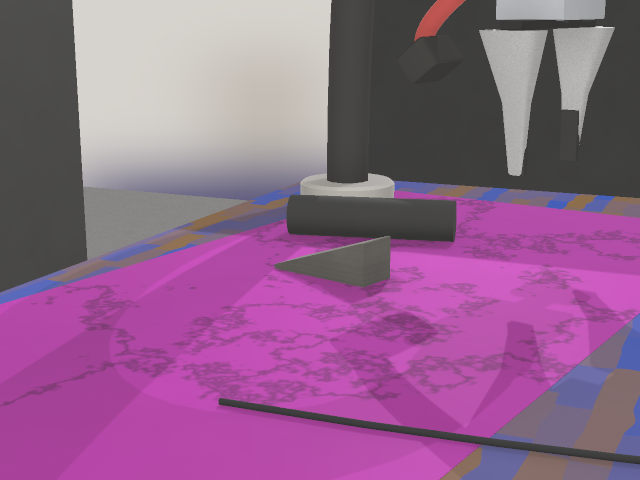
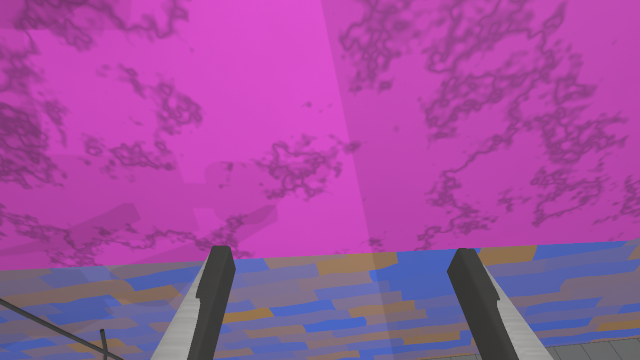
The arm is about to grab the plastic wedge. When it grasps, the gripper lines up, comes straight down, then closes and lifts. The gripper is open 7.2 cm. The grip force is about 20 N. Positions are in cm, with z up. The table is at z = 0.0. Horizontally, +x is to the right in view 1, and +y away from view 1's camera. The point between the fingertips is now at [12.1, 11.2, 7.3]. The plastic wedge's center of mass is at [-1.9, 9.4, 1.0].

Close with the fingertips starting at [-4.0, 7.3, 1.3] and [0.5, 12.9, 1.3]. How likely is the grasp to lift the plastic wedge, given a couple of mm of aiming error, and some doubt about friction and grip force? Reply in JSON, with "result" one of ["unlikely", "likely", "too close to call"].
{"result": "likely"}
